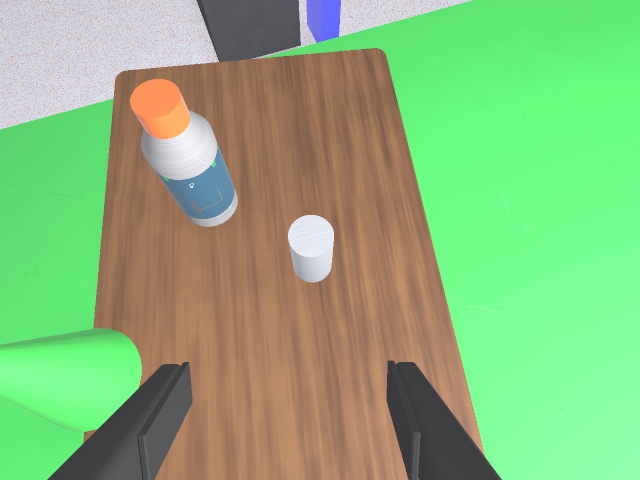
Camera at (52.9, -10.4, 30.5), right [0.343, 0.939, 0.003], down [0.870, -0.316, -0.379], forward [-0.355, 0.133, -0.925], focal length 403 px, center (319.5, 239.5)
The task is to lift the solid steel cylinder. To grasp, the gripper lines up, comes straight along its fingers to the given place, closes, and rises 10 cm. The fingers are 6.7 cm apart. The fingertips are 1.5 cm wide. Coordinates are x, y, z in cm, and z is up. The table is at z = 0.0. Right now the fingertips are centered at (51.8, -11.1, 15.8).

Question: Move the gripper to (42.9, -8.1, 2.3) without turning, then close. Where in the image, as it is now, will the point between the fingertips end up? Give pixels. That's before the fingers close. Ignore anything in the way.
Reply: (301, 257)

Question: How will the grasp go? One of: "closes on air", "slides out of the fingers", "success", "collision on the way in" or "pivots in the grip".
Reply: success

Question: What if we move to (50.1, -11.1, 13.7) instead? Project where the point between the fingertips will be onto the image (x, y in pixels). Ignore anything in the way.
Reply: (279, 341)

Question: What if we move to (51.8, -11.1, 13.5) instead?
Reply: (293, 384)

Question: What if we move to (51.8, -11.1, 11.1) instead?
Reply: (296, 386)

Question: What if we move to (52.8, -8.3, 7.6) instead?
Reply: (354, 387)

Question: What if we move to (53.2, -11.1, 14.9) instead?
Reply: (303, 420)

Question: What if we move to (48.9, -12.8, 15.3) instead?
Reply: (221, 321)

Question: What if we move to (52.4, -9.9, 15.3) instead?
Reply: (326, 387)

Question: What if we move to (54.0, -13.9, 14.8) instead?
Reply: (232, 475)
